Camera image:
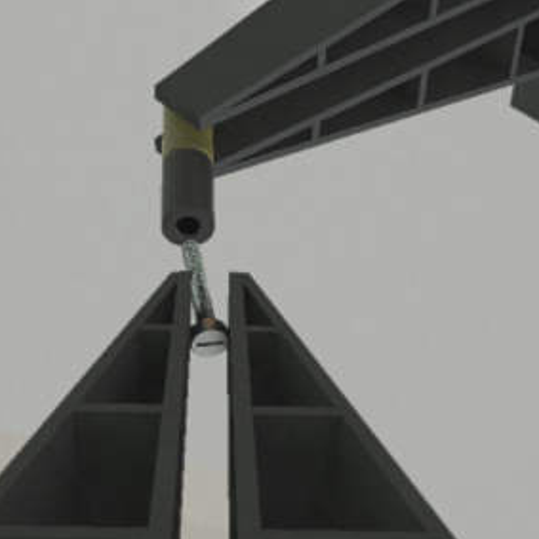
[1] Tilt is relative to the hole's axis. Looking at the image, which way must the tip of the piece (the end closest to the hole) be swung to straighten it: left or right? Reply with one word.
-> right
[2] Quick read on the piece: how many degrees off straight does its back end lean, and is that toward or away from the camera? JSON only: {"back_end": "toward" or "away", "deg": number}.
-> {"back_end": "toward", "deg": 4}
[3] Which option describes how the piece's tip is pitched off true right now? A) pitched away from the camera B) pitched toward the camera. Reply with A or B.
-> A
